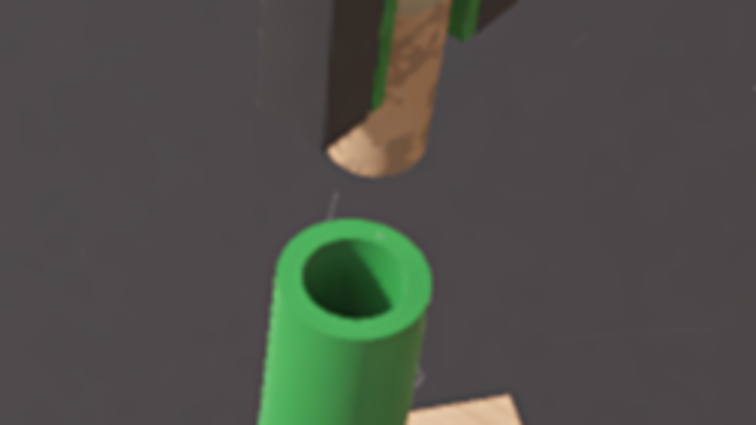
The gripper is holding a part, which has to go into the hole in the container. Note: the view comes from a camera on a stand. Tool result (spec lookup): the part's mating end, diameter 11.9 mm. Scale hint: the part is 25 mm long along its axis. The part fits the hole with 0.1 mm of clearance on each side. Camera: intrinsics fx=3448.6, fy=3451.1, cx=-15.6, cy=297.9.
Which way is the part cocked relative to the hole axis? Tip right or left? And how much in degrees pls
Right, 1°

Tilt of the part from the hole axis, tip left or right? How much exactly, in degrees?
Right, 1°

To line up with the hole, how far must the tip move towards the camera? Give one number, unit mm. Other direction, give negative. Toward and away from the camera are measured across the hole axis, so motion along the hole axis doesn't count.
-0.8

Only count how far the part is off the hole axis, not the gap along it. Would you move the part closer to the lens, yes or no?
No
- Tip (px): (375, 138)
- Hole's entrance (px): (353, 278)
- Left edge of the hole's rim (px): (301, 271)
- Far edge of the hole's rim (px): (359, 238)
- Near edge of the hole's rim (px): (348, 319)
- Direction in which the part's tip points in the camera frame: [0.02, 0.63, 0.77]
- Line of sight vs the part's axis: 42°
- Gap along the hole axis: 25.1 mm
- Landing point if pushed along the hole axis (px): (354, 284)
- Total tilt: 1°
